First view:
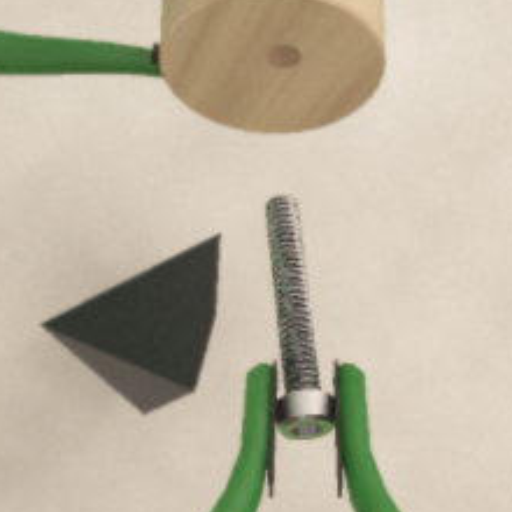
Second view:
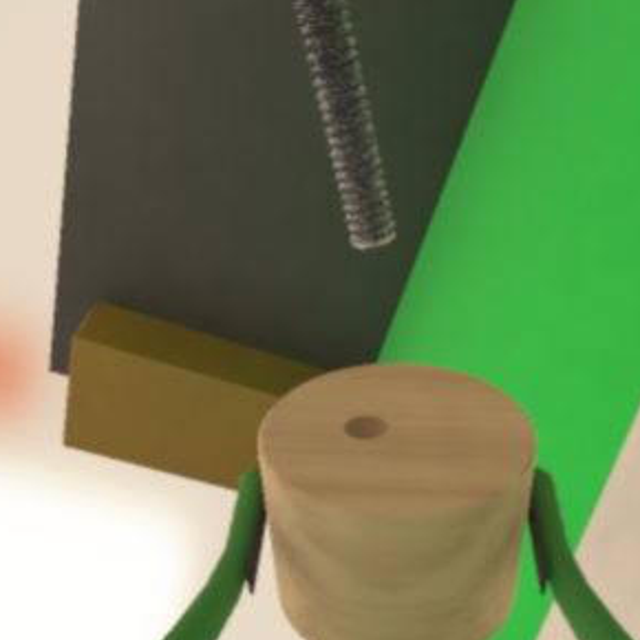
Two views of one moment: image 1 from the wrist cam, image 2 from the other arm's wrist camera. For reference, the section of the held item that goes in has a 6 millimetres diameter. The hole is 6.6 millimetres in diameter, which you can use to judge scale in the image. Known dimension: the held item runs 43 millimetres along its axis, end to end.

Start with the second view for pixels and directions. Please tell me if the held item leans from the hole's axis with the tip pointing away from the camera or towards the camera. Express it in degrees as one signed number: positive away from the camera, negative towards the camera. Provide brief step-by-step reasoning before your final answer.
If it were straight, the held item would be seen about 70° from end-on
It's seen about 72° from end-on
Its rear end leans 72 - 70 = 2° away from the camera, so its tip points towards the camera
=> -2
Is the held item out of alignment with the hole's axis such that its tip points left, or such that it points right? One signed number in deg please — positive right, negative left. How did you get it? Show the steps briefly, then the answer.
Tip at (373, 239)
20 mm back along its center line: (334, 65)
If it were straight, that would be at (371, 61)
The difference has a component of 36.5 px left
At about 8.9 px/mm, that's 36.5 / 8.9 = 4.1 mm
Its rear end leans asin(4.1 / 20) = 12° that way, so its tip points right
=> 12
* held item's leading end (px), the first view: (281, 204)
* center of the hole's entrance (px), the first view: (283, 57)
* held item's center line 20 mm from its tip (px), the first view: (292, 301)
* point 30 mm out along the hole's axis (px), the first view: (283, 207)
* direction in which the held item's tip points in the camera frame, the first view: [-0.10, -0.90, 0.42]
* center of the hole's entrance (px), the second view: (365, 427)
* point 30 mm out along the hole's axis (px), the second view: (360, 228)
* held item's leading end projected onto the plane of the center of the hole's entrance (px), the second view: (376, 426)
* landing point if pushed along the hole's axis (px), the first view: (281, 62)
